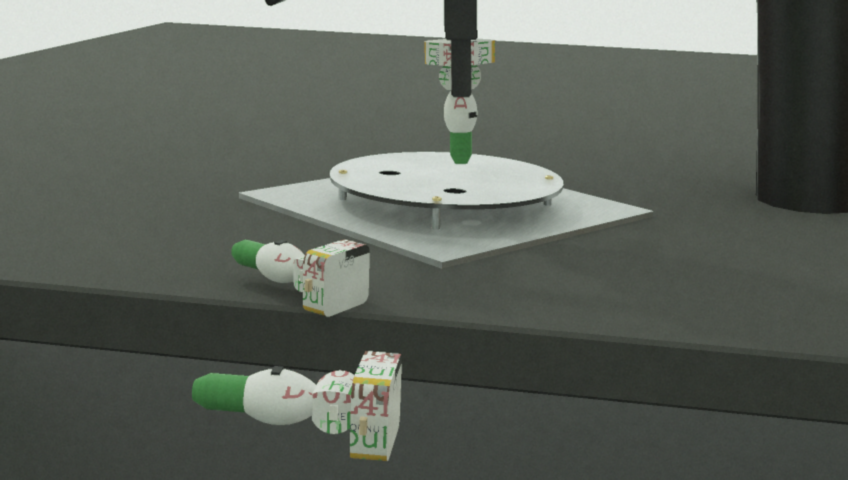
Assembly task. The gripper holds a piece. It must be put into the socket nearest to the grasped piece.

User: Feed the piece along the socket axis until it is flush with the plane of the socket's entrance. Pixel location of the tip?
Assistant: (459, 194)

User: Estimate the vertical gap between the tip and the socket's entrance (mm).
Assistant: 18

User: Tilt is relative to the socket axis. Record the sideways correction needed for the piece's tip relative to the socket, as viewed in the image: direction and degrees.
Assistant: Left, 3°

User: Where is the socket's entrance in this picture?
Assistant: (454, 190)

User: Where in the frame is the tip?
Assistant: (461, 163)

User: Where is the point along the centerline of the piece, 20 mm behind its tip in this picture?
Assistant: (460, 127)

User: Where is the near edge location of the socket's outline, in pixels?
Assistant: (454, 193)

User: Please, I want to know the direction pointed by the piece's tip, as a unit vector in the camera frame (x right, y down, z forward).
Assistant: [0.02, 0.97, 0.25]

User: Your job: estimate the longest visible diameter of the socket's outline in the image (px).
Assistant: 22

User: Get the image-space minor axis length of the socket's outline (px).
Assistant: 5

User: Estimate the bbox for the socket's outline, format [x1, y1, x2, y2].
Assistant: [443, 188, 465, 193]

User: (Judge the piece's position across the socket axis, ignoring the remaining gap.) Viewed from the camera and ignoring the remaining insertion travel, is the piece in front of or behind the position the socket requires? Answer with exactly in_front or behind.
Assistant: in_front

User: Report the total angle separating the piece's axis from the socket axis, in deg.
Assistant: 4
